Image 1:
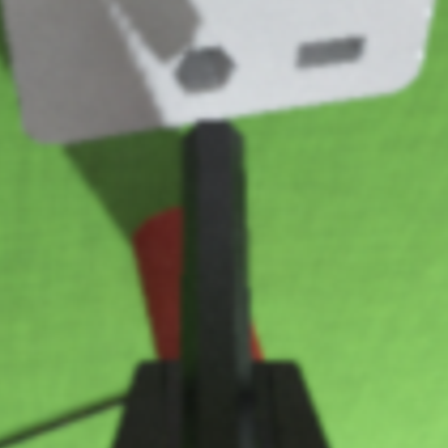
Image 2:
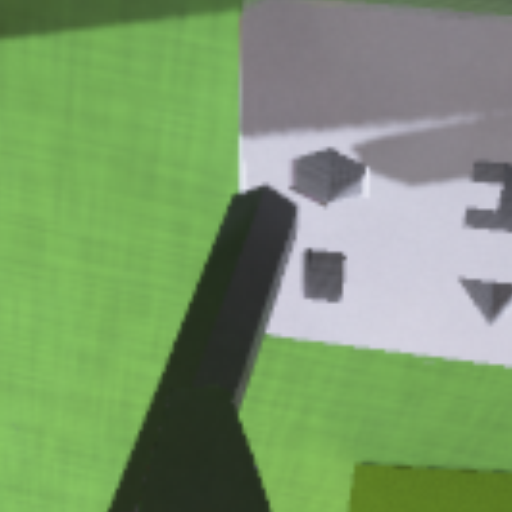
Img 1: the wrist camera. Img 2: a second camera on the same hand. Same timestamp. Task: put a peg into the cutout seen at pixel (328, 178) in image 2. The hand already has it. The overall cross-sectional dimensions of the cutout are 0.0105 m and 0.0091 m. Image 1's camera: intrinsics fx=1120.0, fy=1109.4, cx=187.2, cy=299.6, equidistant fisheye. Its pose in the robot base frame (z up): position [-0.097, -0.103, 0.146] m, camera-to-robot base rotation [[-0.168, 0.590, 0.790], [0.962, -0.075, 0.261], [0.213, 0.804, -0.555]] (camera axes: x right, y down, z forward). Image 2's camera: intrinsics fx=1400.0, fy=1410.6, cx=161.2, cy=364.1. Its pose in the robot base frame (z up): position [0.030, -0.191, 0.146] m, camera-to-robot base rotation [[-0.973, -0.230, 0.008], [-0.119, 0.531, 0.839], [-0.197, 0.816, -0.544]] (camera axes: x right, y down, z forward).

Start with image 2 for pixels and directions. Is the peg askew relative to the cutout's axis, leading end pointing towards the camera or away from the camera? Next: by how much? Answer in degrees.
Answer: 12° away

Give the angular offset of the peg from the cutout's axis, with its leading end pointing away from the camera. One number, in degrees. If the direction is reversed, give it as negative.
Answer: 12

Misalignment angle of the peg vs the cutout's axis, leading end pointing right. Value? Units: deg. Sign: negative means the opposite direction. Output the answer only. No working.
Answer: 5
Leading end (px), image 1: (212,137)
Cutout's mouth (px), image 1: (204,70)
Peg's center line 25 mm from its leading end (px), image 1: (215,272)
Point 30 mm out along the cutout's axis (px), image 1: (253,216)
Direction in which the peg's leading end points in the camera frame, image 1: [0.00, -0.86, 0.51]
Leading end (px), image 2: (264,215)
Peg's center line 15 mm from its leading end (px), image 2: (237,290)
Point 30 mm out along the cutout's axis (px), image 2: (295,369)
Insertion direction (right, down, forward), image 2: [0.20, -0.82, 0.54]
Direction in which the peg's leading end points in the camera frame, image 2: [0.27, -0.67, 0.70]
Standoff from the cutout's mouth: 7.6 mm
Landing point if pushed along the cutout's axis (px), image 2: (274,170)
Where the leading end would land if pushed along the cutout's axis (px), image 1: (202,103)

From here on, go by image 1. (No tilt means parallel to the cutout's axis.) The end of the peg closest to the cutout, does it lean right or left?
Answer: It leans right.

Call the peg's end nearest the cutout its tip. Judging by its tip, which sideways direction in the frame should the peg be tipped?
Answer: Left
